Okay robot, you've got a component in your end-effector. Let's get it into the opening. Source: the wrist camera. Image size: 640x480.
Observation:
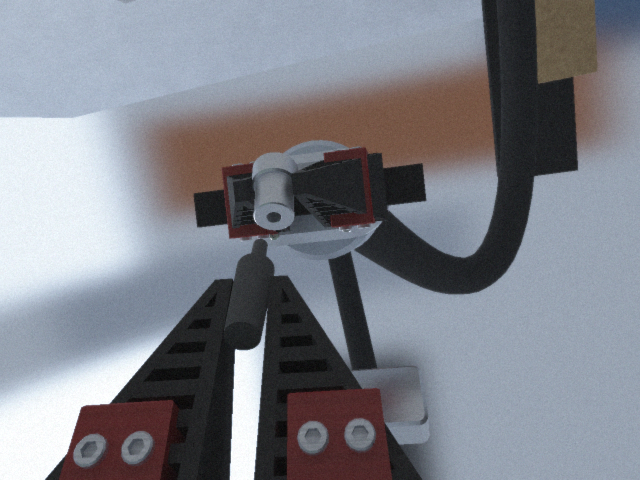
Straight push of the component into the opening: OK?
Not yet. Tilt the component's back end 4° to the right and 20° away from the viewer, pivoting on its tip. Move the component 3.8 mm to the right and 1.9 mm away from the viewer. Then slide it straight in.
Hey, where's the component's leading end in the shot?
(260, 244)
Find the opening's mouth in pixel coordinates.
(273, 217)
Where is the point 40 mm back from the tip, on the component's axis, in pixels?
(242, 334)
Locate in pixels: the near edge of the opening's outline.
(274, 212)
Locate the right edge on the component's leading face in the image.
(267, 245)
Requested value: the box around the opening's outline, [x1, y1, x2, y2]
[266, 212, 281, 222]
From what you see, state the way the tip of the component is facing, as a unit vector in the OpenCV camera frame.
[-0.02, -0.49, 0.87]
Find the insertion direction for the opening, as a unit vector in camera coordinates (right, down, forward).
[-0.04, -0.76, 0.65]
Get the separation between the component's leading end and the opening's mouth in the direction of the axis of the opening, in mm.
13.4 mm
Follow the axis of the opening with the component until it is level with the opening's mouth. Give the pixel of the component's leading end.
(262, 212)
